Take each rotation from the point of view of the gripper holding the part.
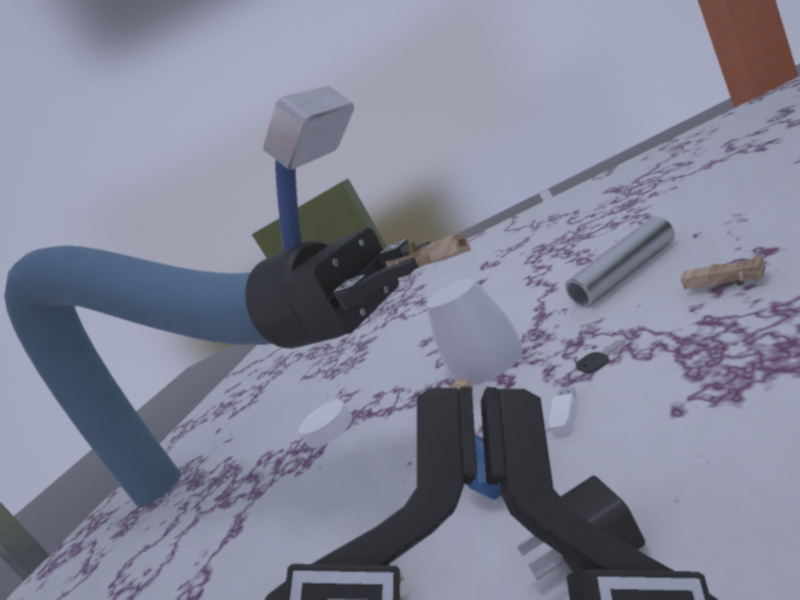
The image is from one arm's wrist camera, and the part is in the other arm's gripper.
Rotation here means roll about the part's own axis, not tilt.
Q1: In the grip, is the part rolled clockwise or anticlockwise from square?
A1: anticlockwise
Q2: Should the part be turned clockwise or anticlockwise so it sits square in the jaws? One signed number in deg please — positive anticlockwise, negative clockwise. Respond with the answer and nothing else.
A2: -21
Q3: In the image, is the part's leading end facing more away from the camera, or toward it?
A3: toward
